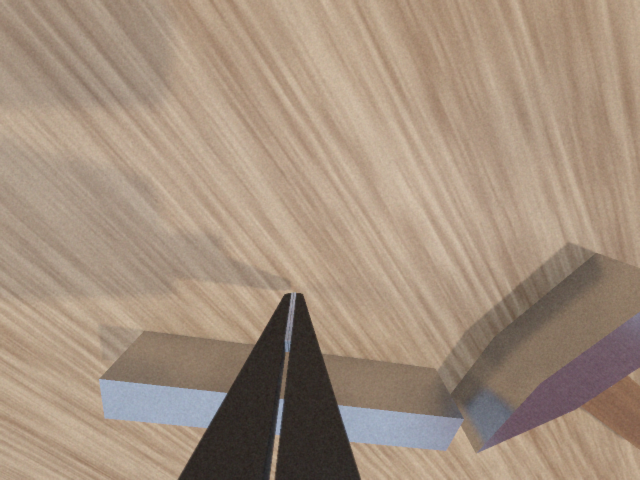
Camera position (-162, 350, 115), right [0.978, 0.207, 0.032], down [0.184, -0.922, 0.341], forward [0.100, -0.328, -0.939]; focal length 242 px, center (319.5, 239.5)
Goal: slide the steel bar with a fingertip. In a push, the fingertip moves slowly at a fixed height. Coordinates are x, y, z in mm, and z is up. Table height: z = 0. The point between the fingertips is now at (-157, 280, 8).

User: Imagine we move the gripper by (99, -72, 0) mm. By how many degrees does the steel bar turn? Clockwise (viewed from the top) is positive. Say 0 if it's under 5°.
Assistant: 16
